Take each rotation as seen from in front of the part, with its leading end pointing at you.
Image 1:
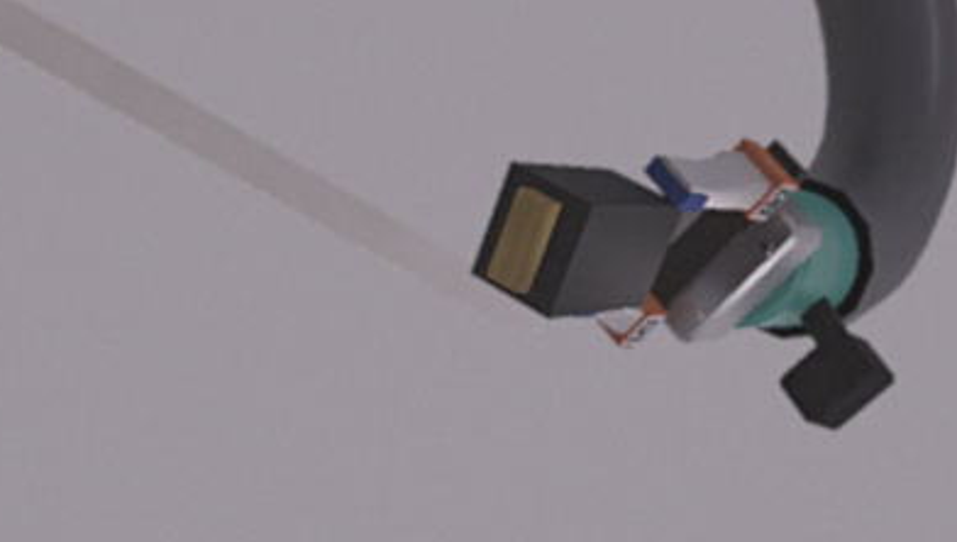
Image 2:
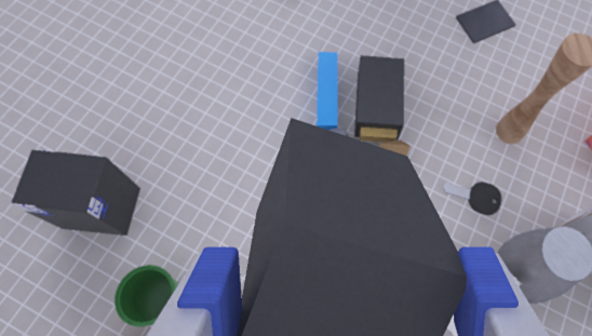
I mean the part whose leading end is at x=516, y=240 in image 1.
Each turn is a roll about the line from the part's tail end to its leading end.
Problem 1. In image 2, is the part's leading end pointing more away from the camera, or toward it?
away

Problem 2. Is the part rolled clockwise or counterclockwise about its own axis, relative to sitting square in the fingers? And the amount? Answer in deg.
counterclockwise, 21°

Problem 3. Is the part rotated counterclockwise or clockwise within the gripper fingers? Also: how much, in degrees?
counterclockwise, 21°
